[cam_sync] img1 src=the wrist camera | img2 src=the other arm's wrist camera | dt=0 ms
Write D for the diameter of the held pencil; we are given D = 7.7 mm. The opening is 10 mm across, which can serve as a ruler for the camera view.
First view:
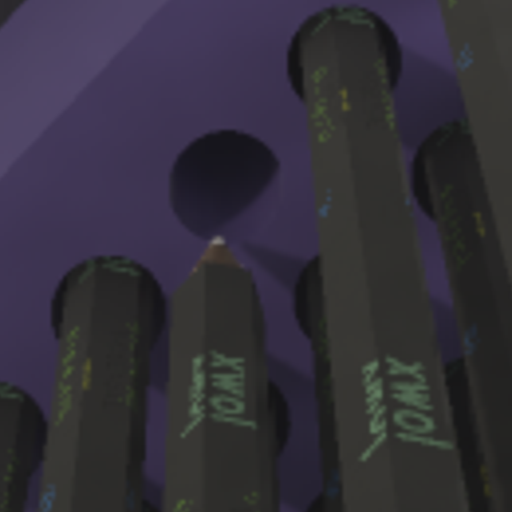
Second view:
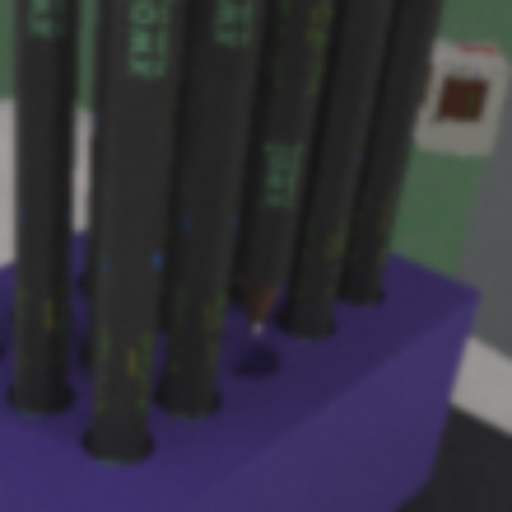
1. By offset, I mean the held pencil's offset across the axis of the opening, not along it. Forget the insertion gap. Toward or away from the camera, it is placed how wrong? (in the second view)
Too far away from the camera
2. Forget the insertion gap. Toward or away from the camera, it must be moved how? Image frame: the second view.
Toward the camera
